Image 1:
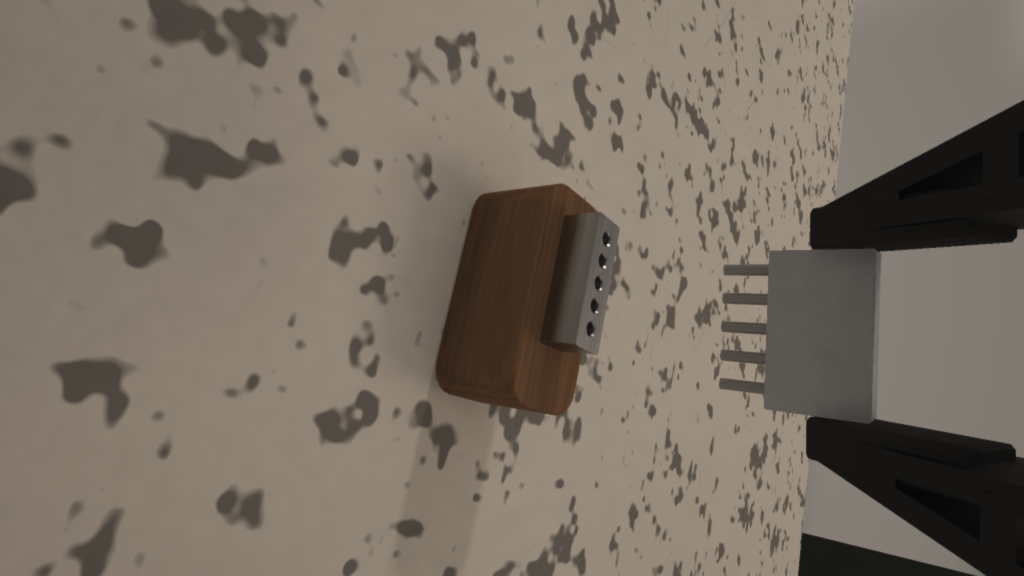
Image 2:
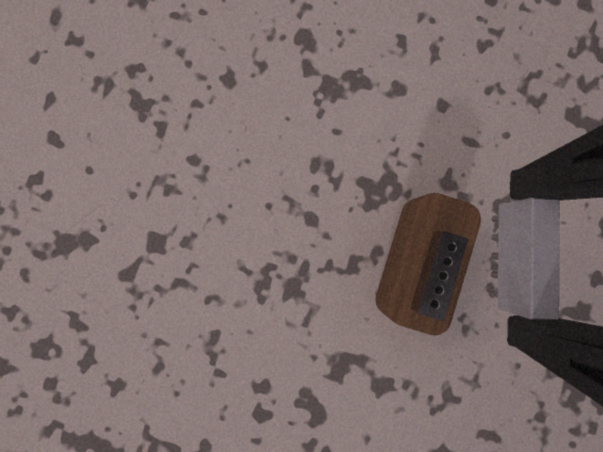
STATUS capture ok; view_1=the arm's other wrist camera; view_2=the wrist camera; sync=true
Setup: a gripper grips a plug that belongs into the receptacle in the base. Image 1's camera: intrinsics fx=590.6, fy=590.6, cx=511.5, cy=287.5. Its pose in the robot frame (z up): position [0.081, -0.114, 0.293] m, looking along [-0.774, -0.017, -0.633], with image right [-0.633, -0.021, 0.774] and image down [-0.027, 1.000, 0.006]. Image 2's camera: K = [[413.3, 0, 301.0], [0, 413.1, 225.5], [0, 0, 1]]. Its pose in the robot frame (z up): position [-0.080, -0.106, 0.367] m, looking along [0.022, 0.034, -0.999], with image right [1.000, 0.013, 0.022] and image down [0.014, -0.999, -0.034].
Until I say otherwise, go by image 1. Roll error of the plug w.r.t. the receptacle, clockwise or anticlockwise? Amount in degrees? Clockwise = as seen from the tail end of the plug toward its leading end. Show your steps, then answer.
Across its leading end, its midline runs from (720, 388) to (725, 264)
Matched to the receptacle, that would run from (715, 387) to (730, 268)
So it's rolled about 15° anticlockwise
=> 15° anticlockwise
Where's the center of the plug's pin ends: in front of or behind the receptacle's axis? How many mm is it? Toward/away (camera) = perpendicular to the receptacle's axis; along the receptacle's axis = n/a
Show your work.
Image 1: leading end at (723, 326), receptacle at (598, 283)
Image 2: leading end at (494, 256), receptacle at (443, 275)
Let g be the gap along the axis, d the offset away from image 1's camera, and s the offset downward in image 1
s ≈ 7.9 mm
In image 1 it looks 22.0 mm out along the axis: 0.86 g + 0.51 d - 0.02 s = 22.0
In image 2 it looks 11.7 mm out along the axis: 0.35 g - 0.91 d - 0.2 s = 11.7
Solving: g = 28.0 mm, d = -3.8 mm
=> 3.8 mm in front
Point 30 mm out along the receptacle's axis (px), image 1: (741, 283)
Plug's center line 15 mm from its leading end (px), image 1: (815, 332)
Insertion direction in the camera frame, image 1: [-0.77, -0.01, 0.63]
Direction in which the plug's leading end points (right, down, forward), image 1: [-0.78, -0.02, 0.62]
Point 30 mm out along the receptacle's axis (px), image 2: (484, 285)
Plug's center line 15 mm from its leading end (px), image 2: (524, 257)
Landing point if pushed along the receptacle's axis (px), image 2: (454, 252)
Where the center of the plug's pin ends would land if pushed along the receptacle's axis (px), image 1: (588, 320)
